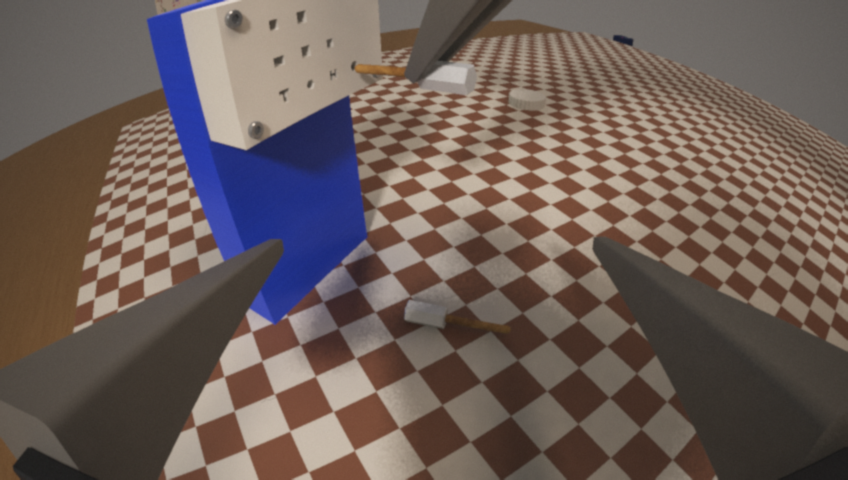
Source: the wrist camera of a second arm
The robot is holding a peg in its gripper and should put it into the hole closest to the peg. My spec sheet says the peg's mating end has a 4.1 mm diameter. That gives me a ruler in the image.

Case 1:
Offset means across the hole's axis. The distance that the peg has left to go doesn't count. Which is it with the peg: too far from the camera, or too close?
Too close to the camera, 2 mm.
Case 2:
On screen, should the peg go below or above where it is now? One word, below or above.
above
